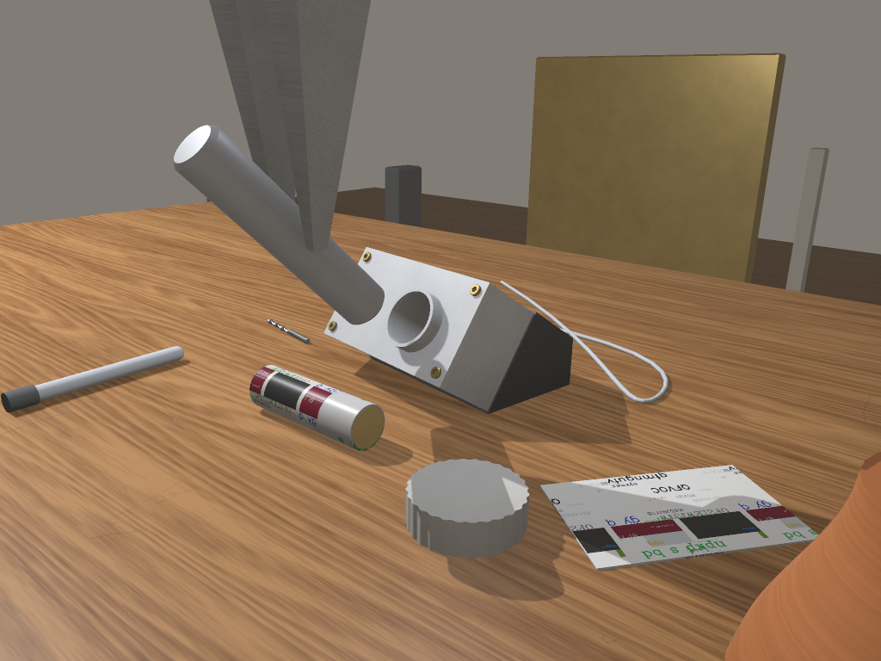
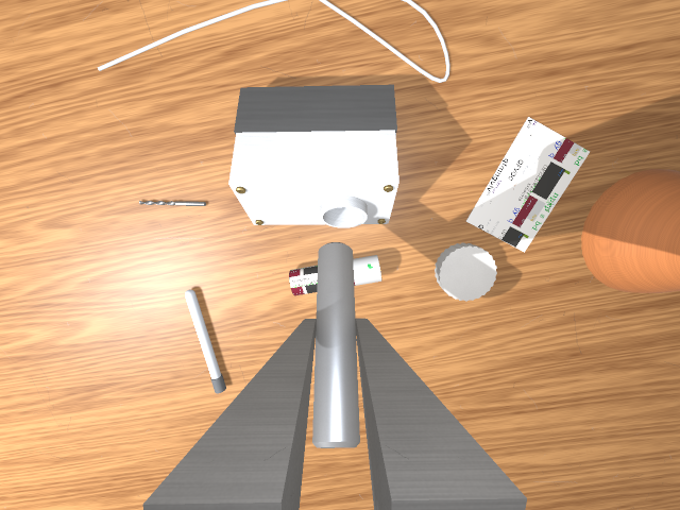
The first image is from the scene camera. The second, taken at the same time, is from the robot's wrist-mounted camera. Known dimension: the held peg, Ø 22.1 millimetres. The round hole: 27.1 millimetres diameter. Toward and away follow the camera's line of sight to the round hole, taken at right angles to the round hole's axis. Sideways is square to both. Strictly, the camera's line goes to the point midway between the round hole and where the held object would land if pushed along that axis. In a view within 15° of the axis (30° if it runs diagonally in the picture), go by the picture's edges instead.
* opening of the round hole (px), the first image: (408, 317)
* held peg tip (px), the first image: (367, 307)
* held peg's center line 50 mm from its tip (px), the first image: (297, 241)
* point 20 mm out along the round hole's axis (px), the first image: (379, 300)
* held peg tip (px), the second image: (335, 250)
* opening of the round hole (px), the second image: (343, 217)
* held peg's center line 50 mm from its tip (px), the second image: (335, 325)
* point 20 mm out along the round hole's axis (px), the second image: (343, 246)
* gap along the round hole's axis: 20.6 mm
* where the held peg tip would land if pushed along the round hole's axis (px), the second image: (335, 221)
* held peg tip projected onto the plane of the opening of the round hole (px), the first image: (397, 323)
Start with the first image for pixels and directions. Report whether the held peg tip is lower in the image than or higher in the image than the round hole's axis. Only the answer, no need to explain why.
lower
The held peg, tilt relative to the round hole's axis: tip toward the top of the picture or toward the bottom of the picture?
down
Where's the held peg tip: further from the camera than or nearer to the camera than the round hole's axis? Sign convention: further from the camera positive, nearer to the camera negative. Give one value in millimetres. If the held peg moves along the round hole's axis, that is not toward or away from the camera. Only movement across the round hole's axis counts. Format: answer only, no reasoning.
4.9
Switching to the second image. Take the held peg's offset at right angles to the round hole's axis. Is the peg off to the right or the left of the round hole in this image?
The left
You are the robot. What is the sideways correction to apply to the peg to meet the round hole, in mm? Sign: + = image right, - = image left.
+5.3 mm
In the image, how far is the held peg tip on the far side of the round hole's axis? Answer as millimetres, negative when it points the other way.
5.0
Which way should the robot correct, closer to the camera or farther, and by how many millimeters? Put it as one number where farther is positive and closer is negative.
-5.0 mm
